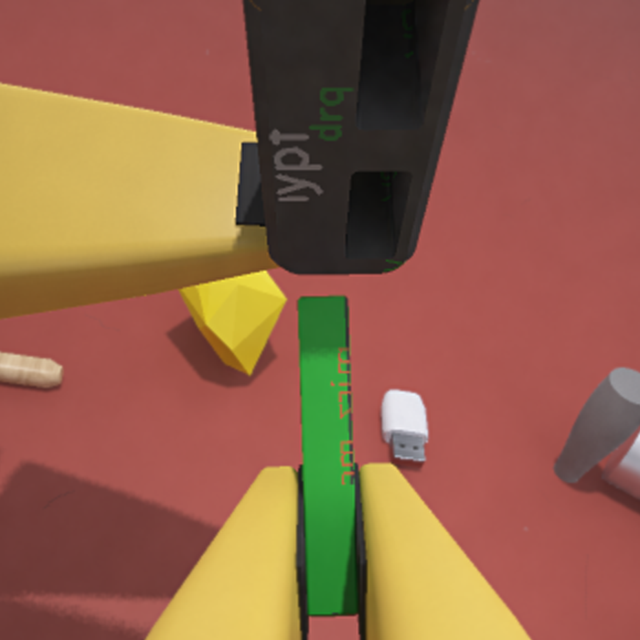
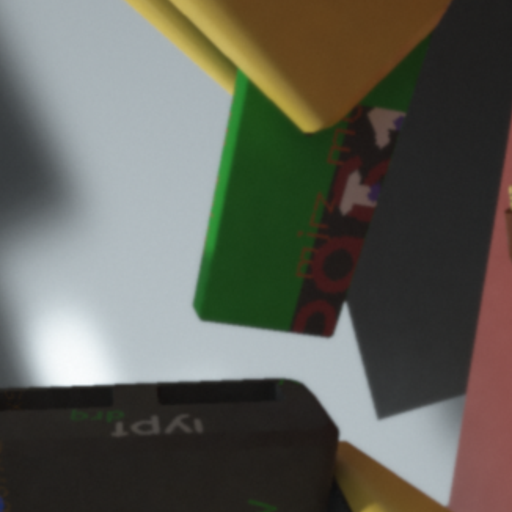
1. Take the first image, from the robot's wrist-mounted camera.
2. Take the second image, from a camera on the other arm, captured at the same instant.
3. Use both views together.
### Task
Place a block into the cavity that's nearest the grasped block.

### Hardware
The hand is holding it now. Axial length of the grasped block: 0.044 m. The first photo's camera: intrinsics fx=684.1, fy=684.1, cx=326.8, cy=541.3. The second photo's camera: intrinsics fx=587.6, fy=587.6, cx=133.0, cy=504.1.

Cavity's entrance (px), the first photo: [375, 219]

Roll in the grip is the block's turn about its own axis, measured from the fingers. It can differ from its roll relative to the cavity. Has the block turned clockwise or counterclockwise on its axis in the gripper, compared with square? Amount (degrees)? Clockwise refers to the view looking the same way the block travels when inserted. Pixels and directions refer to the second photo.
0 degrees
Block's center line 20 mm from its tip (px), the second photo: [303, 157]
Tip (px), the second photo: [260, 323]
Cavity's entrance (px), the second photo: [219, 393]

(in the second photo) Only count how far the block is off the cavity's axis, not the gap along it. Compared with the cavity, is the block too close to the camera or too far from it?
Too close

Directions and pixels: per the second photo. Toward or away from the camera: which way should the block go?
Away from the camera
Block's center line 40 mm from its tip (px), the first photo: [332, 585]
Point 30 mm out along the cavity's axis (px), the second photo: [229, 182]
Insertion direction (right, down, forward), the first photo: [-0.03, -0.98, 0.17]
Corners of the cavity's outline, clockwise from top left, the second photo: [155, 385], [275, 381], [287, 400], [158, 405]
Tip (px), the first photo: [323, 317]

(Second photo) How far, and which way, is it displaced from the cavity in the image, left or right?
5.5 mm right
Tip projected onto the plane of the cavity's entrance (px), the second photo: [253, 412]

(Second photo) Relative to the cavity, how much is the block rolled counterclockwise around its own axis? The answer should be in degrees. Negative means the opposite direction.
2

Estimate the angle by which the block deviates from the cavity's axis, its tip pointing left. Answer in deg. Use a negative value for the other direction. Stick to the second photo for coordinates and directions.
10
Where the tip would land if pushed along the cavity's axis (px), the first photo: [320, 236]
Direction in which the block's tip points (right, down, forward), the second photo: [-0.14, 0.84, 0.53]

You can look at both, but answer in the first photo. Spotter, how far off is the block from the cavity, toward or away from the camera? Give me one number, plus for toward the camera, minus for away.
-3.4 mm

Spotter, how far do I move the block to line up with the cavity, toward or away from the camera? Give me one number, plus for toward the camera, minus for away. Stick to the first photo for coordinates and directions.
+3.4 mm
